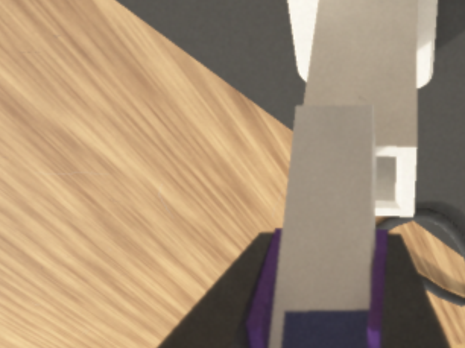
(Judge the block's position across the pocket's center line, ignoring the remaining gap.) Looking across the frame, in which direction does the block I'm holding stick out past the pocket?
To the left.
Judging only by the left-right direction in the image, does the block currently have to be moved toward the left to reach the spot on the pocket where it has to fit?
No
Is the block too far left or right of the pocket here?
left
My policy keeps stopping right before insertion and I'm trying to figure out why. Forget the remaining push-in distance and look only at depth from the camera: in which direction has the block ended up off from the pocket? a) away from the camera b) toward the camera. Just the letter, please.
b
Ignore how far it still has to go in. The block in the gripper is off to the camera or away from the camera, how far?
To the camera, 16.0 mm.
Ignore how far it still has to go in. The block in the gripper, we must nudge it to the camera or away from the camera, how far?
Away from the camera, 16.0 mm.
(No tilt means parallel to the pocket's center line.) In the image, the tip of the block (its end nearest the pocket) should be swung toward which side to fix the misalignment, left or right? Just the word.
right
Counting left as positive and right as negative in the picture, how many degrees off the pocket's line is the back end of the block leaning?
-2°
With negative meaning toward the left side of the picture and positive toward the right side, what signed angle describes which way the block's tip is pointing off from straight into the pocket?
-2°
